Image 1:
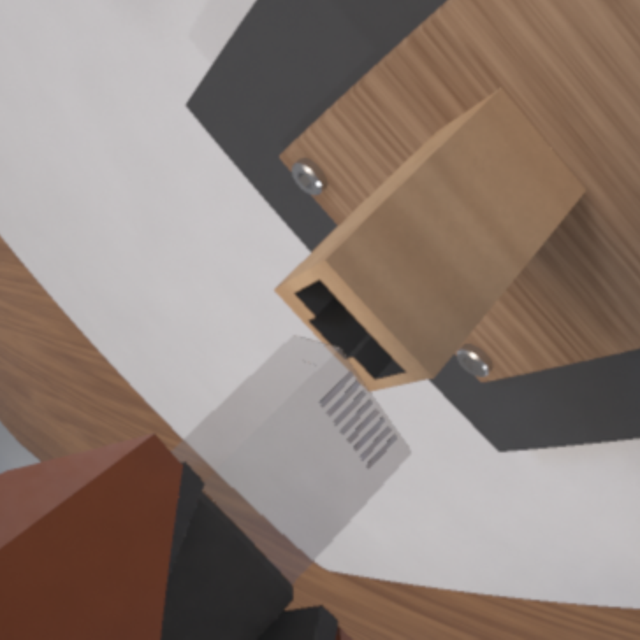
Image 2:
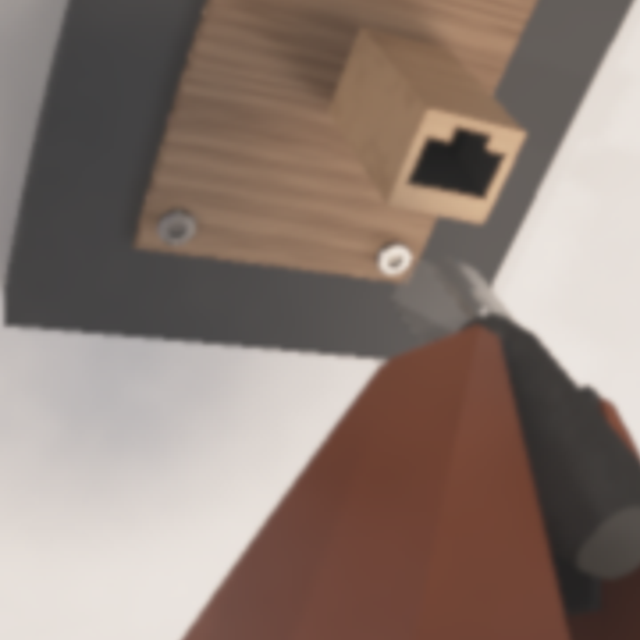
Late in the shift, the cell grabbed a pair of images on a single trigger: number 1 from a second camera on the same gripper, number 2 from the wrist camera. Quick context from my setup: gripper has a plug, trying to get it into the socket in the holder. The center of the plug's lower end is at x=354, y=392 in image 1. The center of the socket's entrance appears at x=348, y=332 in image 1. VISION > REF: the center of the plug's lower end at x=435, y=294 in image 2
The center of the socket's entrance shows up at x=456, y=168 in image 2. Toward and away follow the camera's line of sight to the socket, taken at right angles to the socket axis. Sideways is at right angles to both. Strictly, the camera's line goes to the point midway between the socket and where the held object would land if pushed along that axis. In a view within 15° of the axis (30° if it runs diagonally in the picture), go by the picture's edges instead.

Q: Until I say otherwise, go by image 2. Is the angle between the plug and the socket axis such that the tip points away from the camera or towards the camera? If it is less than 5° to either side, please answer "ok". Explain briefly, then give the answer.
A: Tip at x=435, y=294
30 mm back along its center line: x=543, y=438
If it were straight, that would be at x=529, y=448
The difference has a component of 0.2 px towards the camera
At about 5.7 px/mm, that's 0.2 / 5.7 = 0.0 mm
Its rear end leans asin(0.0 / 30) = 0° that way
So: ok
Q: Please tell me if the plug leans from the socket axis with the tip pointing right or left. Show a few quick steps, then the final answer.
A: Tip at x=435, y=294
30 mm back along its center line: x=543, y=438
If it were straight, that would be at x=529, y=448
The difference has a component of 17.2 px right
At about 9.07 px/mm, that's 17.2 / 9.07 = 1.9 mm
Its rear end leans asin(1.9 / 30) = 4° that way, so its tip points left
So: left
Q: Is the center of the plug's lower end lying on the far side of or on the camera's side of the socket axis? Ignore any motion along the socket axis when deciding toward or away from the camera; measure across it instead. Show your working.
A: Image 2: tip at x=435, y=294, socket at x=456, y=168
Image 1: tip at x=354, y=392, socket at x=348, y=332
Let g be the gap along the axis, d the offset away from image 2's camera, and s the offset to the right in image 2
s ≈ -11.5 mm
In image 2 it looks 11.3 mm out along the axis: 0.59 g + 0.8 d + 0.06 s = 11.3
In image 1 it looks 3.3 mm out along the axis: 0.92 g - 0.3 d + 0.25 s = 3.3
Solving: g = 9.4 mm, d = 8.1 mm
So: far side
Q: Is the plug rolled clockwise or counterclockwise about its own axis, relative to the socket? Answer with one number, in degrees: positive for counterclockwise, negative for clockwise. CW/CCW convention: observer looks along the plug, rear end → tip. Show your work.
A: Across its tip, its midline runs from x=414, y=319 to x=456, y=268
Matched to the socket, that would run from x=423, y=322 to x=447, y=265
So it's rolled about 20° clockwise
So: -20
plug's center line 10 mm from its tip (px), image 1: x=269, y=480
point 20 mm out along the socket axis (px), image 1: x=212, y=479
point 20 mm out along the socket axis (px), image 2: x=518, y=249
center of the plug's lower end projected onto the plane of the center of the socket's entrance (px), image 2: x=411, y=255
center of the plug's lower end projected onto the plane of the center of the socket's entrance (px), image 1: x=421, y=315
